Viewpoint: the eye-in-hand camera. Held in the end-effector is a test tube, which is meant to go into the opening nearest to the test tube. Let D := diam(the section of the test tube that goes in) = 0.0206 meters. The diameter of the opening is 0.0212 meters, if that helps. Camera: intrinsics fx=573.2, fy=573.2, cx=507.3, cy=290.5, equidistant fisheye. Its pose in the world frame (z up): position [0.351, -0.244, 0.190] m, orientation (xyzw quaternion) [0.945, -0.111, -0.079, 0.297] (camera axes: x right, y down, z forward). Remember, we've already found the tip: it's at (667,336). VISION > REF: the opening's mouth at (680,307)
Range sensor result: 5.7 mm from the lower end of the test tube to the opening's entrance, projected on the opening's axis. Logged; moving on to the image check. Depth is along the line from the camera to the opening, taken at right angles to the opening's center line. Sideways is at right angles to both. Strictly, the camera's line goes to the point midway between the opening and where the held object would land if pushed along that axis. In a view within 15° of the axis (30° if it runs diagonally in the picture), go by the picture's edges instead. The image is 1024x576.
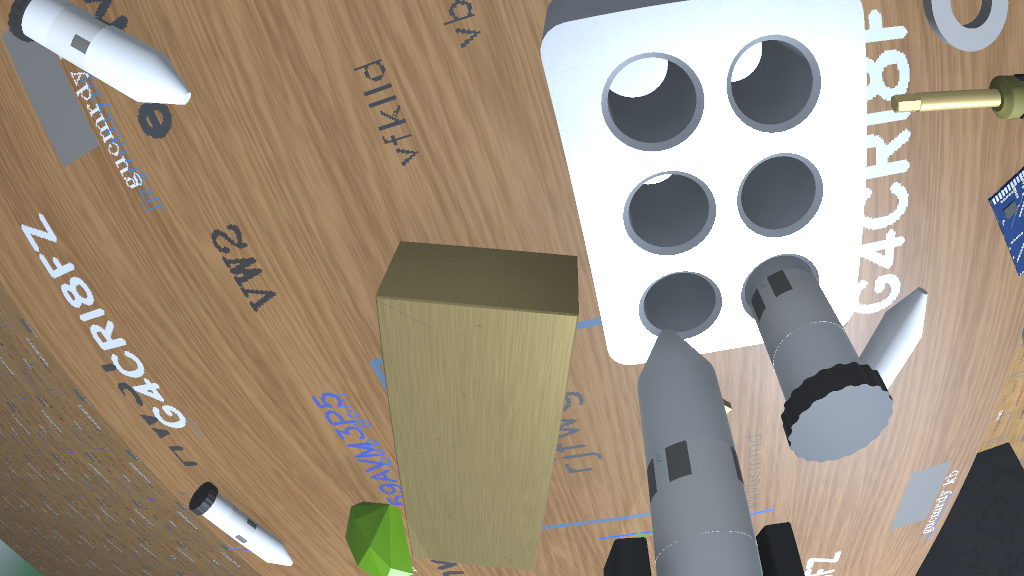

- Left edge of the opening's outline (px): (644,315)
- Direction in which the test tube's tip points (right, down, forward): [0.08, -0.58, 0.81]
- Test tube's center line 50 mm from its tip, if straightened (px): (693,482)
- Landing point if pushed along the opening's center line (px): (664,323)

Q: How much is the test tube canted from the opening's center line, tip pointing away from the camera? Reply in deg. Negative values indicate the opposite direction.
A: 0

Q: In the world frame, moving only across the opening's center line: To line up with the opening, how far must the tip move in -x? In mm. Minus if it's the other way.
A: -5.2

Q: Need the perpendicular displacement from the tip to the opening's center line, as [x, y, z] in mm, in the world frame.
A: [5.2, 5.0, 0.0]

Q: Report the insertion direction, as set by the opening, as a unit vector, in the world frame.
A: [0.00, 0.00, -1.00]

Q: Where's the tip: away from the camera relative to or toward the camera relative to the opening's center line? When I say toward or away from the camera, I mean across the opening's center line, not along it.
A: Away

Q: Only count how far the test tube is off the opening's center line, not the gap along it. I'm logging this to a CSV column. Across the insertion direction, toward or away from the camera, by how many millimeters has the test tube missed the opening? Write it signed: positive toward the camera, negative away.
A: -4.5

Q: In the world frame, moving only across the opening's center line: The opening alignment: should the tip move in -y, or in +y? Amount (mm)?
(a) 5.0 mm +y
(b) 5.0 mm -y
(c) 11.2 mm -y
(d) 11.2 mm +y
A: a

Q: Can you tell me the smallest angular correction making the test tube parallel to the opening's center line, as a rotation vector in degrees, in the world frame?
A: [0, 0, 0]

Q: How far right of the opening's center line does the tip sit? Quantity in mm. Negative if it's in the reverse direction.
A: -5.6

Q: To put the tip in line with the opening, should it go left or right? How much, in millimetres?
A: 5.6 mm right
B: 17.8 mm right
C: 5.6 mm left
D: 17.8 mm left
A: A
